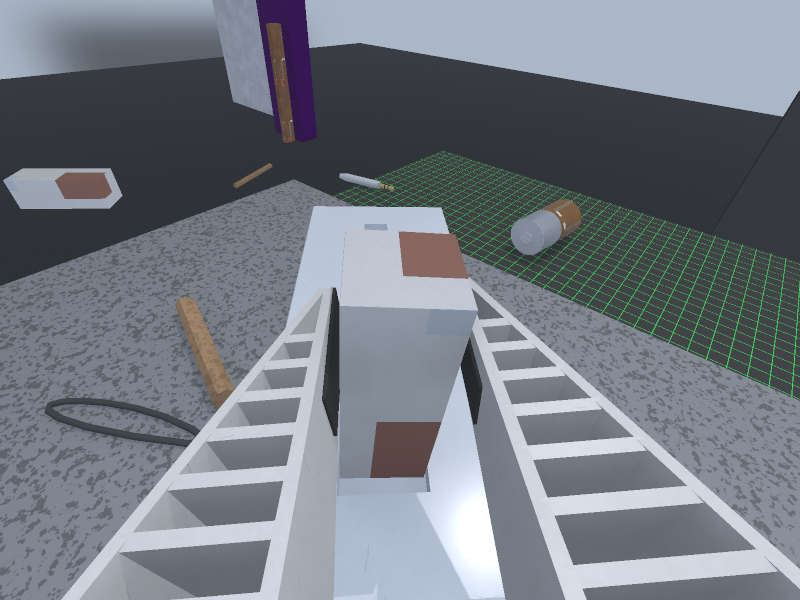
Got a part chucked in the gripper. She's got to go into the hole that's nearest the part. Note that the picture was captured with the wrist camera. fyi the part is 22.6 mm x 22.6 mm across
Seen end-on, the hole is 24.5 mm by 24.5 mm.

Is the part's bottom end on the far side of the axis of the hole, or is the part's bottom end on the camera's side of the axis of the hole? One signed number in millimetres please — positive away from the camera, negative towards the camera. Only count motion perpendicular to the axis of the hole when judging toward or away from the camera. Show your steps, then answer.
Tip at (381,438), hole at (382,450)
Gap along the axis ≈ 1.3 mm
Pushed straight in, it lands at (380,440)
Its miss has a component of 9.3 px away from the camera
Scale that way ≈ 3.22 px/mm
Offset = 9.3 / 3.22 = 2.9 mm
=> 2.9
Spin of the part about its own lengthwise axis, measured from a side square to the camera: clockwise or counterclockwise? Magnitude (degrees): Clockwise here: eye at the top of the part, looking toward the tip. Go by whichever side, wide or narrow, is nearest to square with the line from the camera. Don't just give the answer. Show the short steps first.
Across its tip, its midline runs from (341,438) to (419,438)
Square to the camera, that would run from (342,433) to (419,443)
So it's rolled about 9° counterclockwise
=> 9° counterclockwise
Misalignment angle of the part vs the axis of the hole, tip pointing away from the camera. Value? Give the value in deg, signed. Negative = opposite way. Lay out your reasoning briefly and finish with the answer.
If it were straight, the part would be seen about 31° from end-on
It's seen about 28° from end-on
Its top leans 31 - 28 = 3° towards the camera, so its tip points away from the camera
=> 3
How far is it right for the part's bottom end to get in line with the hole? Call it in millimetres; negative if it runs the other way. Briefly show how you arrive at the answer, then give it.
Tip at (381,438), hole at (382,450)
Gap along the axis ≈ 1.3 mm
Pushed straight in, it lands at (380,440)
Its miss has a component of 1.9 px left
Scale that way ≈ 3.48 px/mm
Offset = 1.9 / 3.48 = 0.5 mm
=> 0.5
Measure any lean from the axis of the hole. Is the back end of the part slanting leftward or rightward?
It slants rightward.
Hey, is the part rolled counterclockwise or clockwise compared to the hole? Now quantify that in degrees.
0°
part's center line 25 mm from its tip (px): (388,387)
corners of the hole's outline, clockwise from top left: (341,414), (420,412), (430,492), (336,496)
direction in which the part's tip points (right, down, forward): [-0.10, 0.74, 0.67]
